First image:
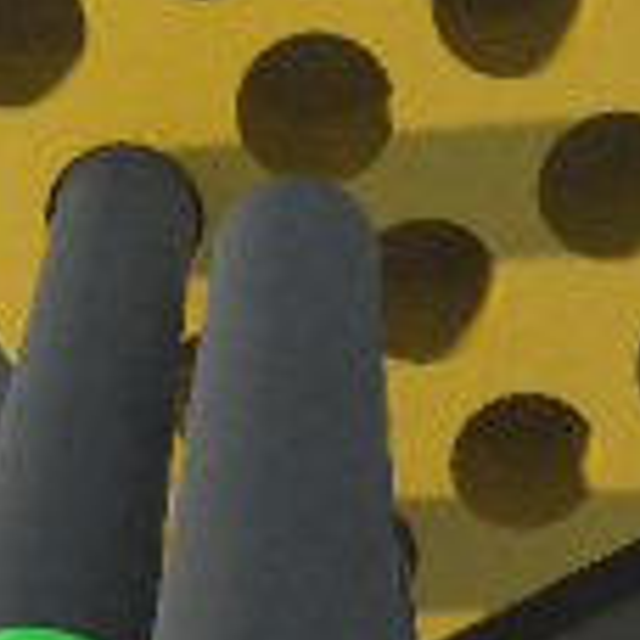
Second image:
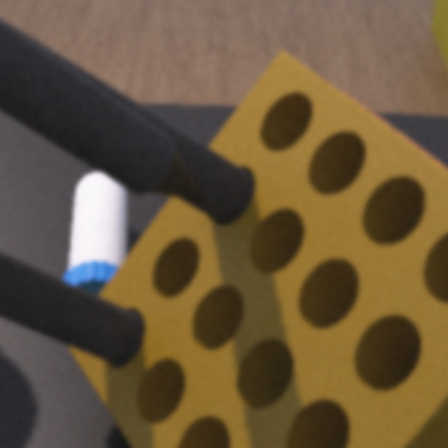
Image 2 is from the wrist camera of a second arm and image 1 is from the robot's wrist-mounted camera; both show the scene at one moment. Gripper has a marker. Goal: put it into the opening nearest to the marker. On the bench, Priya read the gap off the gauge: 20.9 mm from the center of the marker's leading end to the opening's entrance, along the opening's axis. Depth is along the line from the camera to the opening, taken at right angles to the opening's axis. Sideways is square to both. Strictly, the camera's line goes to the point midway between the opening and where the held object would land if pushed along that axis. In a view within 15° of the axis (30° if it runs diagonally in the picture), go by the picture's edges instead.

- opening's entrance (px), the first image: x=315, y=110
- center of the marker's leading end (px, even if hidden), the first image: x=298, y=199
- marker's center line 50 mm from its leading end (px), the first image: x=289, y=398
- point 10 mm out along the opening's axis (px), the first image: x=317, y=140
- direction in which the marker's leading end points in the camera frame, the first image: [0.00, -0.36, 0.93]
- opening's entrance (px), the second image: x=276, y=240
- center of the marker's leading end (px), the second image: x=203, y=200
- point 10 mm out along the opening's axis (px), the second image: x=246, y=223
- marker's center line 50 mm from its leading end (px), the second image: x=24, y=82
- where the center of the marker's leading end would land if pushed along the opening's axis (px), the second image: x=267, y=238
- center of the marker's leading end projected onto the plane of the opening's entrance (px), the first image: x=296, y=132
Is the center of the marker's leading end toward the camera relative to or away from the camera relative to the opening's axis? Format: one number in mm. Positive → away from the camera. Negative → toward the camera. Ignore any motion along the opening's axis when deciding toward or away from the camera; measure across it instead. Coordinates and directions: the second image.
2.8
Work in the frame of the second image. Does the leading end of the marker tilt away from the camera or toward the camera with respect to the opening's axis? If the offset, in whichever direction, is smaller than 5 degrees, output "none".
none
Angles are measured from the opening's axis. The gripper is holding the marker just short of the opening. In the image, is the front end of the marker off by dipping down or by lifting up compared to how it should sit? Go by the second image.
down
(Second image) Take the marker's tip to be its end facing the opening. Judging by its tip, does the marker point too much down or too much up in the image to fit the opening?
down
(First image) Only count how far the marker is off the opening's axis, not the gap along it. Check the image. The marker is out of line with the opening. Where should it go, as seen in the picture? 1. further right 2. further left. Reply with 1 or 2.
1
